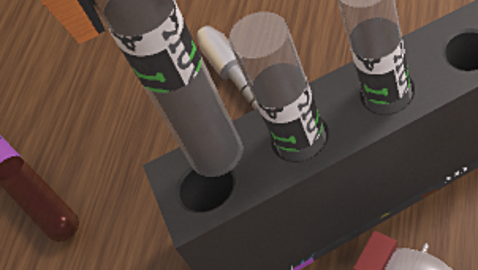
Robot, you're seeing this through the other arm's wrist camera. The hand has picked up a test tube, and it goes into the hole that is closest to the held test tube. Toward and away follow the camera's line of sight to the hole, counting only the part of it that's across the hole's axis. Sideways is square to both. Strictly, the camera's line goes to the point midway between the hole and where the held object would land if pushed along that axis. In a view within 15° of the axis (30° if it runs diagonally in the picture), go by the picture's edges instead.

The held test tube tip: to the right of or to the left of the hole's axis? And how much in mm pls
Right, 7.9 mm
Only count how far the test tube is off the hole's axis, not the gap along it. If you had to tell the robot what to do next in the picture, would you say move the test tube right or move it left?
I'd say move it left.
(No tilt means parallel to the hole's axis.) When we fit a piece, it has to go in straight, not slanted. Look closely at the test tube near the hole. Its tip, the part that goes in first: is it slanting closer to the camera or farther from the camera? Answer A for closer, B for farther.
B
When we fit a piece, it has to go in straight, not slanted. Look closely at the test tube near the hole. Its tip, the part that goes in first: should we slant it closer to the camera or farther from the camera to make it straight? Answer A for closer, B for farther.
A
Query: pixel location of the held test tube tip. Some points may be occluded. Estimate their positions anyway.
(217, 154)
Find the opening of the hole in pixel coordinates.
(205, 185)
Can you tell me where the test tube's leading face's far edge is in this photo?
(206, 137)
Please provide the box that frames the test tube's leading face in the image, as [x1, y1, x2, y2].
[193, 133, 240, 175]
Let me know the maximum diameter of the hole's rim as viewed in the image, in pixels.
58 px
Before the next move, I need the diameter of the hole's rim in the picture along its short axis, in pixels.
44 px
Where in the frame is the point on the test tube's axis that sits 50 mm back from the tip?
(172, 71)
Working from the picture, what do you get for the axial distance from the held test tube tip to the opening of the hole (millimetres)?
9.5 mm
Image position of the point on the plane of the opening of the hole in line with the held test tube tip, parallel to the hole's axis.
(225, 168)
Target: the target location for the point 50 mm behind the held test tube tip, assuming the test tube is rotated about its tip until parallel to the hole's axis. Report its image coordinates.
(167, 66)
